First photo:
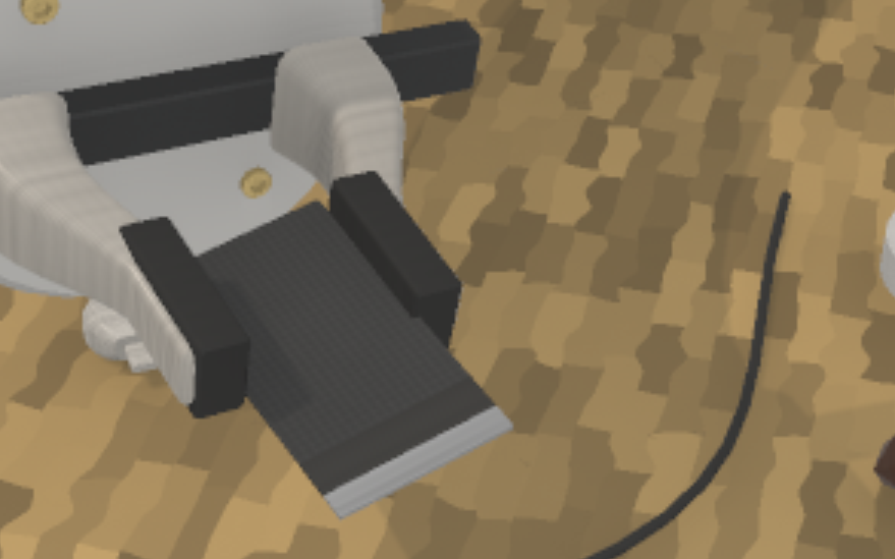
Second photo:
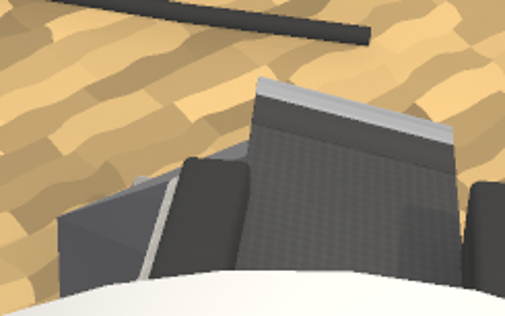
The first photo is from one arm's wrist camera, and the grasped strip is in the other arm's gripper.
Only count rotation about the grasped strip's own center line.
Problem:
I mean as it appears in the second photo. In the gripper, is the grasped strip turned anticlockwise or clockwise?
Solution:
clockwise
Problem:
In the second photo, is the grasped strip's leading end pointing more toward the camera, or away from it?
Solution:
away
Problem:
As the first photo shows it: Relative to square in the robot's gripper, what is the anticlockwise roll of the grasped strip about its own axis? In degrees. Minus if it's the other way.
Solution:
13
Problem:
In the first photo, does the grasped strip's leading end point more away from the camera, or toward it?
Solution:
toward
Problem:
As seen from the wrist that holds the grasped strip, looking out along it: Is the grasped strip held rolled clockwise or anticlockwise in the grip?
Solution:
clockwise
